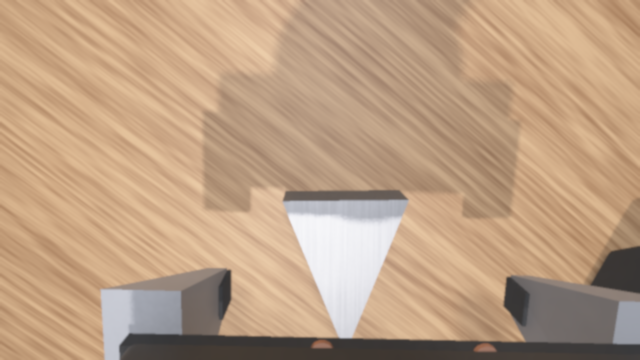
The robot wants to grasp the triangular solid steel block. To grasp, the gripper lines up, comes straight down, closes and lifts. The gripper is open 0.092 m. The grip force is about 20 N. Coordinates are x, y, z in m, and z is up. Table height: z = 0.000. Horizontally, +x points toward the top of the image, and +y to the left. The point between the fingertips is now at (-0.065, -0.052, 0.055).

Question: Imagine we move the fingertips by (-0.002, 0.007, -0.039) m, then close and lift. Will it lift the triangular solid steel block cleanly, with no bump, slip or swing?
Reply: Yes

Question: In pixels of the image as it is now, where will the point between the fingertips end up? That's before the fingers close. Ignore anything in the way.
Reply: (341, 255)

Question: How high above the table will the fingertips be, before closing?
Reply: 0.017 m

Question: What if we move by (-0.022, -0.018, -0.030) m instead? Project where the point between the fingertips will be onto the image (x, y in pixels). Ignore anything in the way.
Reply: (402, 308)

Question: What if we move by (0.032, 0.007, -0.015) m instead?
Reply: (346, 184)

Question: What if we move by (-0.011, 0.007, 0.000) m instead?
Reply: (348, 318)

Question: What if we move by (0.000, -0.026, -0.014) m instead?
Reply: (435, 271)

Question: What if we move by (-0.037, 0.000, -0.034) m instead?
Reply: (357, 336)

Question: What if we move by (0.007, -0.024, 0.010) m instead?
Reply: (451, 279)

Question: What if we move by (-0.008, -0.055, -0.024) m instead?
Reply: (500, 280)
